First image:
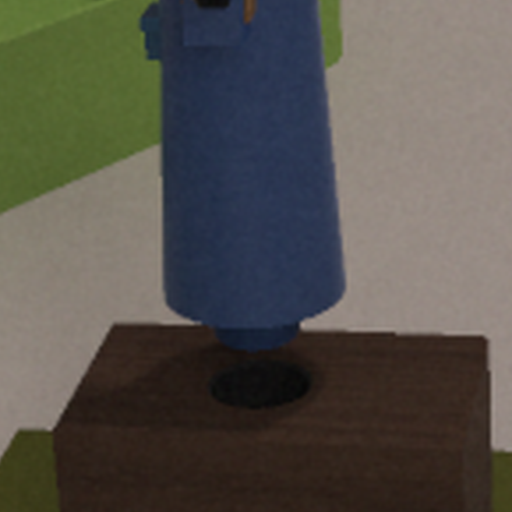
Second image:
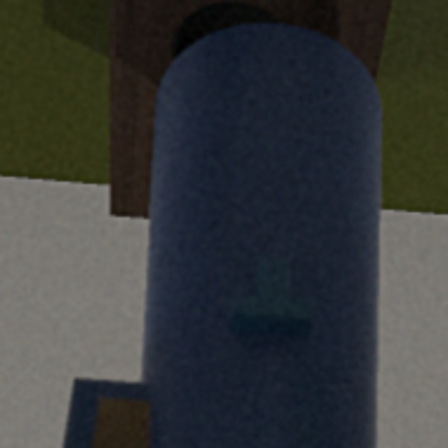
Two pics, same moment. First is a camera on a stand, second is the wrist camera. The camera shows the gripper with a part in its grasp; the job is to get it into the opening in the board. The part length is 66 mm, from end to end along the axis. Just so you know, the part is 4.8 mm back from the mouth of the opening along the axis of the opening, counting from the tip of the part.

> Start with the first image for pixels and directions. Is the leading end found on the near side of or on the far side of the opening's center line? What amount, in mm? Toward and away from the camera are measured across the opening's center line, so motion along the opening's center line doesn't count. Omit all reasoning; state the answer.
far side, 3.9 mm
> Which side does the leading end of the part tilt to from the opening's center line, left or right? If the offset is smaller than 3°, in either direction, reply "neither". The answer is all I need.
neither
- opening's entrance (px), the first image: (260, 383)
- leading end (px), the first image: (257, 331)
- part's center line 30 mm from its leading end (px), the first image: (243, 94)
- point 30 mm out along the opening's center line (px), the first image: (245, 146)
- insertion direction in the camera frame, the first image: [0.05, 0.94, 0.35]
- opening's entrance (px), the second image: (232, 53)
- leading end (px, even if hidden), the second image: (270, 79)
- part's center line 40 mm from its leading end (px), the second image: (258, 409)
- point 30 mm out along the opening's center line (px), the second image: (217, 269)
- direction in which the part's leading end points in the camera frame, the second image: [0.00, -0.74, 0.67]
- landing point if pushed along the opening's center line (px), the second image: (271, 50)
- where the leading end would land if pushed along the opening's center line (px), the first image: (259, 368)
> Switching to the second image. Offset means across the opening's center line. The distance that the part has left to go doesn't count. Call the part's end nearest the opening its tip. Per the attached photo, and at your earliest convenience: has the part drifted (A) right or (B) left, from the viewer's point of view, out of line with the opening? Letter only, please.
A
